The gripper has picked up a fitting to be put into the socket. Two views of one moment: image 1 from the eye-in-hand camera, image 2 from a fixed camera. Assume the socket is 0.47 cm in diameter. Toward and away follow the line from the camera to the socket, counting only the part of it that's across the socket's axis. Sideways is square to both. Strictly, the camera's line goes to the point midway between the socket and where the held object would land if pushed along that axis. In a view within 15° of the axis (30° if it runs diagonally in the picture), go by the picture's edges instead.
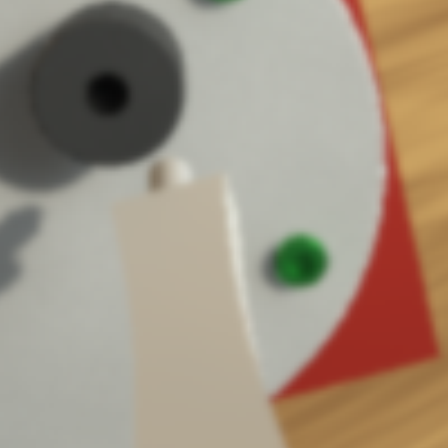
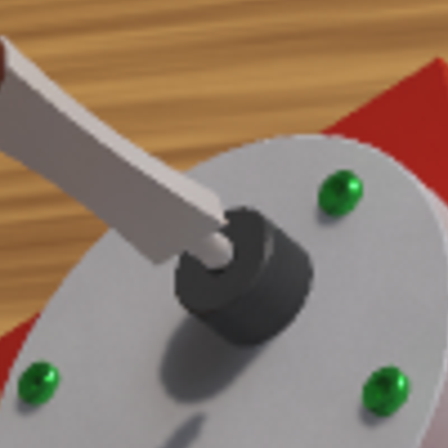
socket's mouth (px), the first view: (107, 94)
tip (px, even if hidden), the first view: (167, 169)
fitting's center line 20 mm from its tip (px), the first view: (184, 279)
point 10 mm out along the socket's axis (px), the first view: (100, 122)
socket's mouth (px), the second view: (220, 259)
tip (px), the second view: (224, 257)
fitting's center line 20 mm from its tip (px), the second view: (131, 191)
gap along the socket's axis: 6.6 mm
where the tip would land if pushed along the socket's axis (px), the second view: (255, 282)
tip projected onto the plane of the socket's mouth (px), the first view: (168, 148)

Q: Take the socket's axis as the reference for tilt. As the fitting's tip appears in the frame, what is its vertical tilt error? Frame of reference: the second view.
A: Tip tilted up

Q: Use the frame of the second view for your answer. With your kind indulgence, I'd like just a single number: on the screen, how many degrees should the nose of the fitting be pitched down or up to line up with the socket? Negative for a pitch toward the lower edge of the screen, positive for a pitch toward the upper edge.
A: -2°

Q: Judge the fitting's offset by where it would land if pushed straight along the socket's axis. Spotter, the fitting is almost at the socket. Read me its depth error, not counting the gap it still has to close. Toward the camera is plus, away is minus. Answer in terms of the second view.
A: +8.3 mm

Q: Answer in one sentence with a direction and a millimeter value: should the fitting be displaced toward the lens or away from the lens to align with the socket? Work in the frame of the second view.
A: It should be displaced 8.3 mm away from the lens.

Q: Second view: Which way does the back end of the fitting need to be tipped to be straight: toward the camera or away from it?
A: The back end needs to be tipped away from the camera.

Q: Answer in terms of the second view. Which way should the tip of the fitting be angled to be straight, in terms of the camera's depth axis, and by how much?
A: Toward the camera, 8°

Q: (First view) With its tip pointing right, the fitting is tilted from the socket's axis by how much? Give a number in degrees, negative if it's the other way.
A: -5

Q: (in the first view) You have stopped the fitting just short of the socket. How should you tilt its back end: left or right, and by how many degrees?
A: Left, 5°
